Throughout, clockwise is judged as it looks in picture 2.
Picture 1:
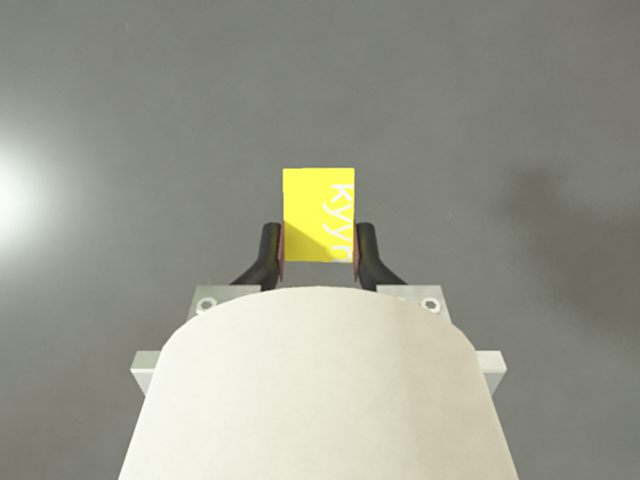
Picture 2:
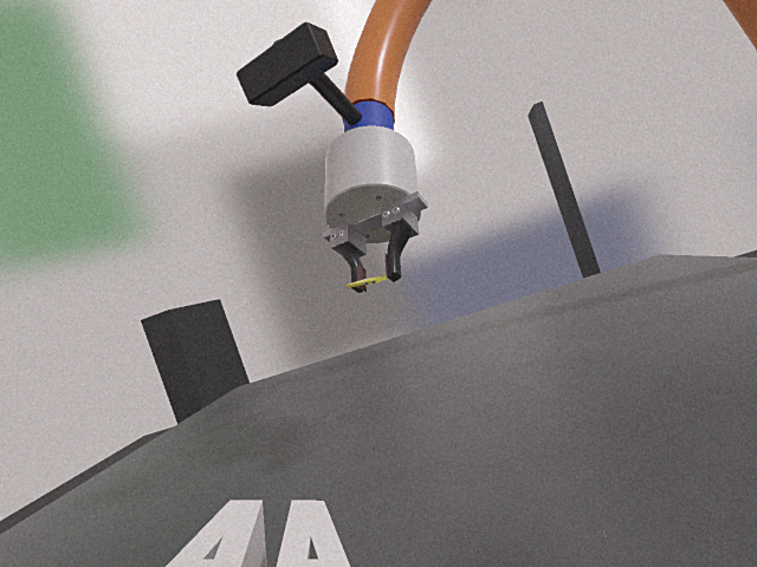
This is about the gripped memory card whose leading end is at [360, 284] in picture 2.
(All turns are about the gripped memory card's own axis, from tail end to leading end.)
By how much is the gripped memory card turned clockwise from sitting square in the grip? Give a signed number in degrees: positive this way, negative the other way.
8
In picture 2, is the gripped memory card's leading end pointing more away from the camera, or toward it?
toward
